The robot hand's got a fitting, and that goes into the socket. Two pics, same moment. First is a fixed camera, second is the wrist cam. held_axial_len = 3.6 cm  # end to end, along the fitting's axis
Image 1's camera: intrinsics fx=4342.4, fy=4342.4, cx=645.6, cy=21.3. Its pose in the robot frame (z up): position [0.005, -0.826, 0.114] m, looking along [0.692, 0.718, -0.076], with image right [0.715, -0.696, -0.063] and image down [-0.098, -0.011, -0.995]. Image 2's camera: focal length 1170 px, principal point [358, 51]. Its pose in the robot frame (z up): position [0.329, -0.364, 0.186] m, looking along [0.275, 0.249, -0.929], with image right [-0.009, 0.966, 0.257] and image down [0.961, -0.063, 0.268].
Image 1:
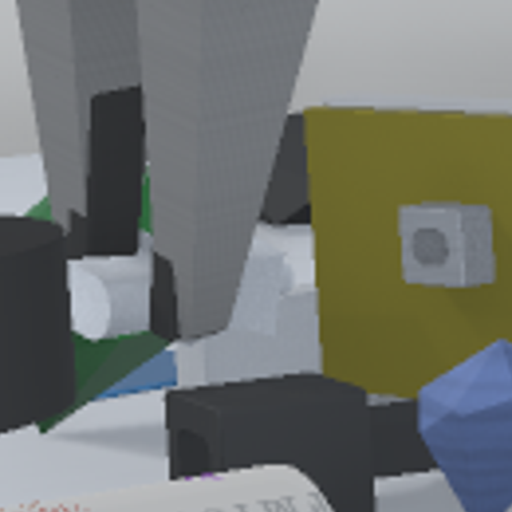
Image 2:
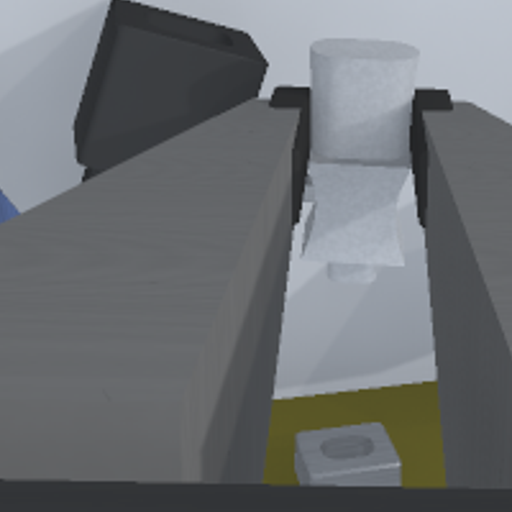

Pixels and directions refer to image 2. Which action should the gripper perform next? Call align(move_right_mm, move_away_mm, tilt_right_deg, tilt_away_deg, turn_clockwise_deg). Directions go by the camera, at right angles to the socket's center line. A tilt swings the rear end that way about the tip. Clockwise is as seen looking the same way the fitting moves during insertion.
align(0.3, 0.0, -1, 2, -15)
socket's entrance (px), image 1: [430, 247]
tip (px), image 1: [278, 274]
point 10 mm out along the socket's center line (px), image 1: [379, 256]
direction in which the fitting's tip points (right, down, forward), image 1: [0.74, -0.06, 0.66]
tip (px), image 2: [351, 275]
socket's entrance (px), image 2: [347, 447]
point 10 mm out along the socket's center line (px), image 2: [349, 391]
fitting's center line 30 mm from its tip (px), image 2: [362, 88]
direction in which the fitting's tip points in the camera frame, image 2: [-0.06, 0.95, 0.30]
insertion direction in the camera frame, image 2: [-0.03, 0.96, 0.27]
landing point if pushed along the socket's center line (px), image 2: [345, 447]
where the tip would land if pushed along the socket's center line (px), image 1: [431, 248]

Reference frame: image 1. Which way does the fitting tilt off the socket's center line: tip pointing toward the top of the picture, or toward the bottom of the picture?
down

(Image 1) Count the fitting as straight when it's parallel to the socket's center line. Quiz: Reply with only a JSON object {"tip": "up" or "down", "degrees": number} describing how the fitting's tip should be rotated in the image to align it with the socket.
{"tip": "up", "degrees": 2.1}
